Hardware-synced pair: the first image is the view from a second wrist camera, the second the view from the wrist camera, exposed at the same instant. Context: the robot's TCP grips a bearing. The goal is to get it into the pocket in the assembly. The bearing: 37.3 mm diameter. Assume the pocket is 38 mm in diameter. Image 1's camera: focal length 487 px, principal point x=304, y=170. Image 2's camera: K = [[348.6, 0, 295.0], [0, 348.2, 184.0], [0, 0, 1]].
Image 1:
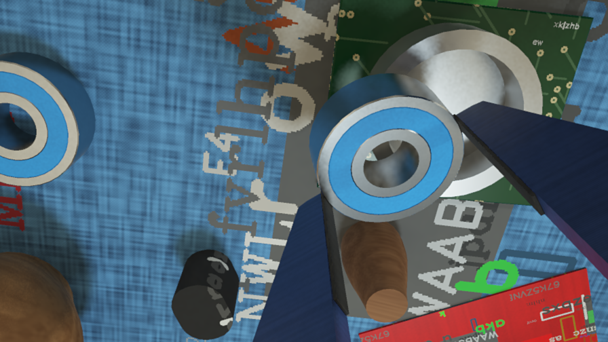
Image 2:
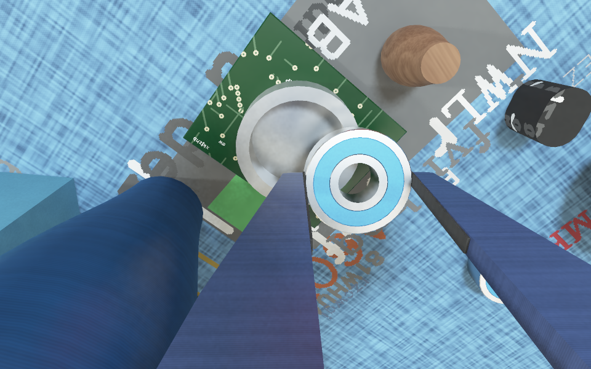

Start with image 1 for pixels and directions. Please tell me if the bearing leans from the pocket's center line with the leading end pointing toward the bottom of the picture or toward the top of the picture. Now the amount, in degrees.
10 degrees up
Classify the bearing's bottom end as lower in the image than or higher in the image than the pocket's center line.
lower
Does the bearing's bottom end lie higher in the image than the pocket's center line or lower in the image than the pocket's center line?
lower
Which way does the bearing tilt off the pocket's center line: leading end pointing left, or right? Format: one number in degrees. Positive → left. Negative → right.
7
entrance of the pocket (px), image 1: x=454, y=119
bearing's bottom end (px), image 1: x=377, y=138
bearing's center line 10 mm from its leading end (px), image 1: x=388, y=158
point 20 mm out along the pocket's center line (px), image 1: x=479, y=145
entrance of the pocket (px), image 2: x=298, y=150
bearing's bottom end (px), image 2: x=352, y=176
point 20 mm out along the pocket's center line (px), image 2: x=300, y=170
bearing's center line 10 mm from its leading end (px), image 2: x=357, y=181
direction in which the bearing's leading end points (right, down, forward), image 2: [-0.02, -0.21, 0.98]
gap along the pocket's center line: 5.1 mm
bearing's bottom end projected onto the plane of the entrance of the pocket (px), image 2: x=349, y=170
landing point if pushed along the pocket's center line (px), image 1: x=374, y=132
